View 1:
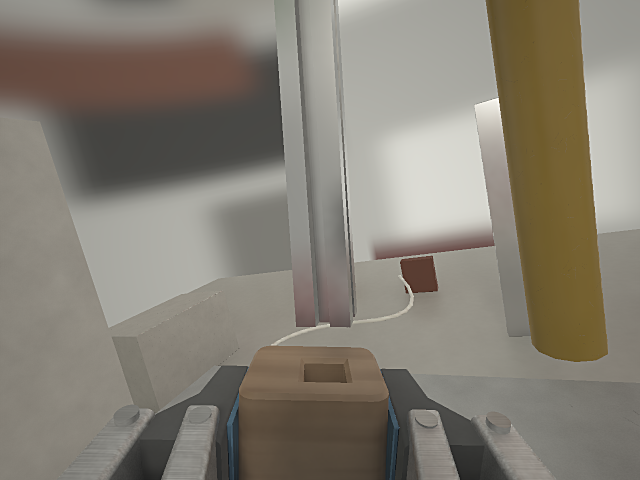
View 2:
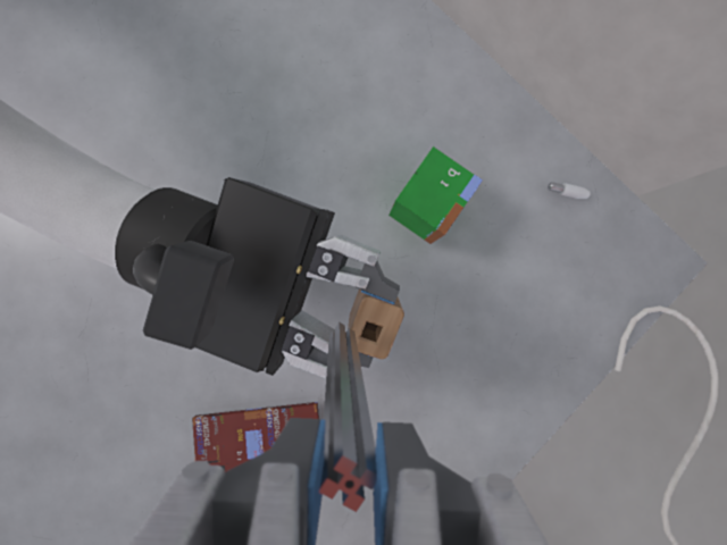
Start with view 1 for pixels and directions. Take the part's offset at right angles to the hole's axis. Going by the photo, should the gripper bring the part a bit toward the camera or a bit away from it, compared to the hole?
A bit away from the camera, 17.6 mm.
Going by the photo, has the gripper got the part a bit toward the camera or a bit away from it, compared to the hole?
A bit toward the camera, 17.6 mm.
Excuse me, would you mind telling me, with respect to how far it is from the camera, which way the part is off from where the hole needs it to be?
Too near the camera
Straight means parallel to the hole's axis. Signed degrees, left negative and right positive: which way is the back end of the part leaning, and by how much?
-5°
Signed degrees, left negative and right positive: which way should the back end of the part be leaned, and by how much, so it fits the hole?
+5°
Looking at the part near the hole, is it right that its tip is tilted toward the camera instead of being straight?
Yes
